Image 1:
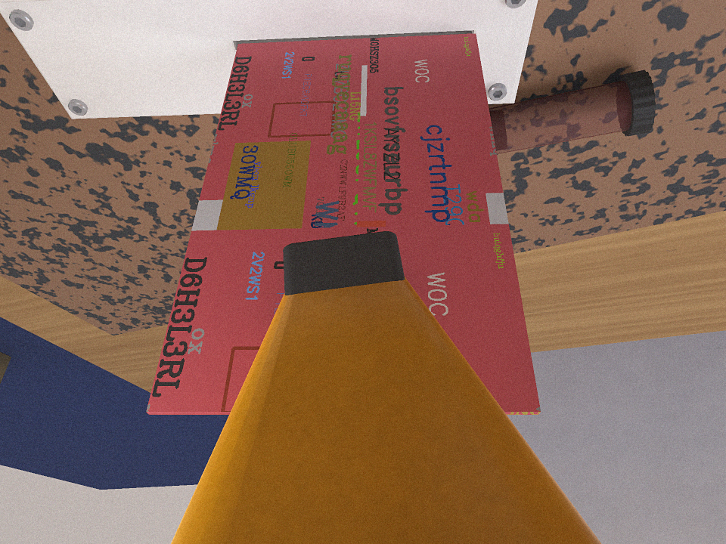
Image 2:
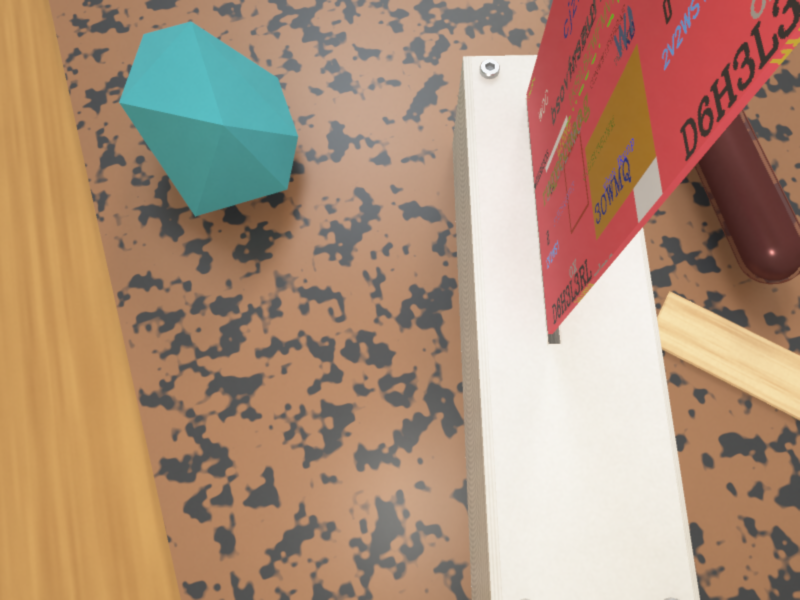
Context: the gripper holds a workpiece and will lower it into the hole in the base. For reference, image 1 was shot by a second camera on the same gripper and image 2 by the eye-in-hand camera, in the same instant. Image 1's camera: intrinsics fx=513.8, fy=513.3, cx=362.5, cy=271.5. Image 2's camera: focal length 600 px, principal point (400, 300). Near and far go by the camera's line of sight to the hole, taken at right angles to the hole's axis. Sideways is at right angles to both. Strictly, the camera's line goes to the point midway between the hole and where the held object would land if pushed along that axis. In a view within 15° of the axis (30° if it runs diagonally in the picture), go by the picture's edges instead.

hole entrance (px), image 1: (352, 41)
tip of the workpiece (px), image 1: (355, 39)
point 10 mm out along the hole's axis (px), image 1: (350, 68)
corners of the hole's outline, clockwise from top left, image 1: (233, 41), (474, 31), (472, 40), (235, 50)
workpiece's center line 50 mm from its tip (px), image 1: (348, 210)
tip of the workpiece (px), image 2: (538, 205)
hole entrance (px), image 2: (542, 212)
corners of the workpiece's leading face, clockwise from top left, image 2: (526, 100), (530, 99), (551, 326), (547, 327)
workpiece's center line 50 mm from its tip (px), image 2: (620, 16)
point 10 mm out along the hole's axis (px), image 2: (553, 188)
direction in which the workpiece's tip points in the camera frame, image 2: [0.01, 0.32, 0.95]
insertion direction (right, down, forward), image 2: [0.01, 0.32, 0.95]
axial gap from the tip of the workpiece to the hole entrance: 1 mm
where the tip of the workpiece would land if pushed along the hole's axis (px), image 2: (537, 208)
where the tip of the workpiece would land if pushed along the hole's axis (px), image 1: (355, 36)
